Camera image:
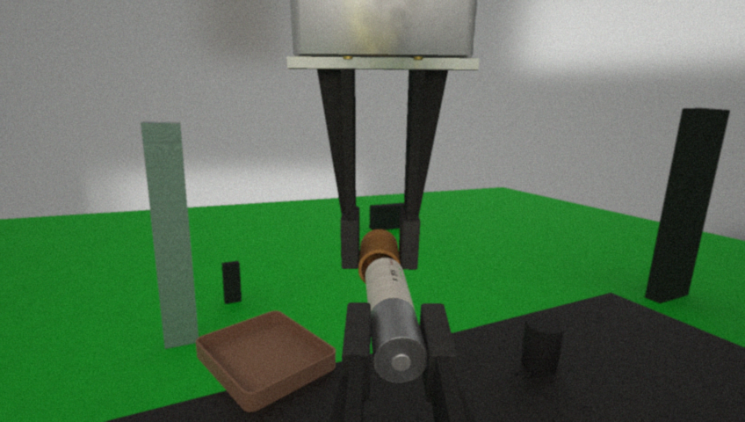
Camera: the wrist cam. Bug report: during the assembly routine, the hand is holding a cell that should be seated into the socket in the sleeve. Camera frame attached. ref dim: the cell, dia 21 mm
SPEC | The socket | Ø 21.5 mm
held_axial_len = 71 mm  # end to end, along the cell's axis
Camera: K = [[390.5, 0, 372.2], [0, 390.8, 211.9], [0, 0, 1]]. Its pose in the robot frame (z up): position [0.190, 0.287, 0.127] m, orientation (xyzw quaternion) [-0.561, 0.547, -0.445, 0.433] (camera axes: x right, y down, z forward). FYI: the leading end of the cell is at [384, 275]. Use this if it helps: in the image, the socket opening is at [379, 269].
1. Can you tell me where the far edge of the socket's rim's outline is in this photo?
[380, 286]

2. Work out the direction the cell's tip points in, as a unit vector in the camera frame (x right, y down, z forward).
[-0.06, -0.31, 0.95]

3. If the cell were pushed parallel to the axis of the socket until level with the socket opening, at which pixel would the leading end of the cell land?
[383, 264]

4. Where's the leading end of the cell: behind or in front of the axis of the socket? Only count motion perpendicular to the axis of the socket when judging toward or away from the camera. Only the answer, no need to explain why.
In front

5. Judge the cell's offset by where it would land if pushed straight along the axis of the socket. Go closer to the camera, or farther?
Farther.

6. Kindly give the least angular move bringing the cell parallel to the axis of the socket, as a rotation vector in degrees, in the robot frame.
[0, 0, -4]

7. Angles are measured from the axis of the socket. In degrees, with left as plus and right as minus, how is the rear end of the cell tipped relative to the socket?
-4°

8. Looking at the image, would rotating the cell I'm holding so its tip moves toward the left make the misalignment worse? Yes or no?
Yes

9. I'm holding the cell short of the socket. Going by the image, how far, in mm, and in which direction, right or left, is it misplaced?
2.6 mm, right

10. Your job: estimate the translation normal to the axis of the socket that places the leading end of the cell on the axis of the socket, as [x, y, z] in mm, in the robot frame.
[0.3, 2.4, -3.5]

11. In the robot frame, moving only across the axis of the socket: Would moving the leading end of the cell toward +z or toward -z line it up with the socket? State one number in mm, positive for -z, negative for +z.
3.5
